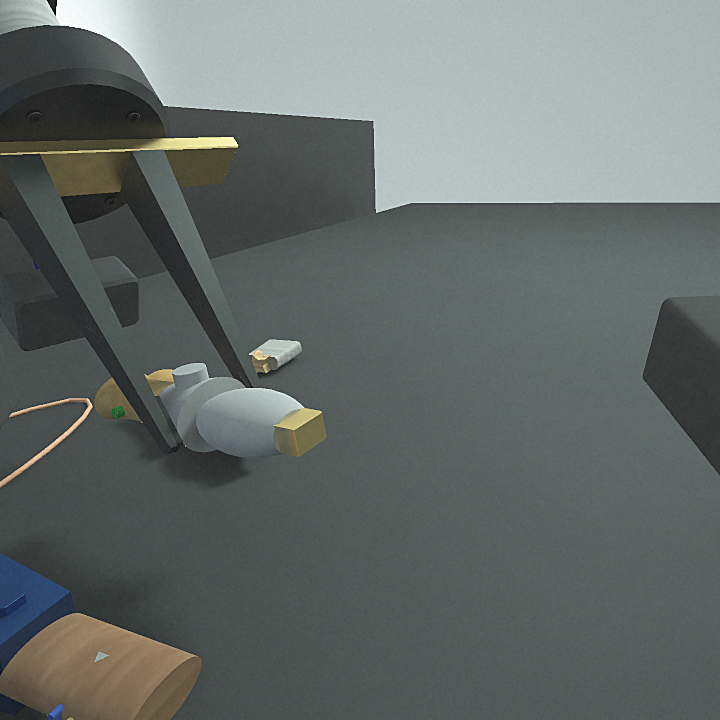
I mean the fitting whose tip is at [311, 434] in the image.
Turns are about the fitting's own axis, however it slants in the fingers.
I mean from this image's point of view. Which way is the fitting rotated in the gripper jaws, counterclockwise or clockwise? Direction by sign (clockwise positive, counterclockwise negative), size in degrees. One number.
-5

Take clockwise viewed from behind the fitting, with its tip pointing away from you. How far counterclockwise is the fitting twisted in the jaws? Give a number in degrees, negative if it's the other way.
-5
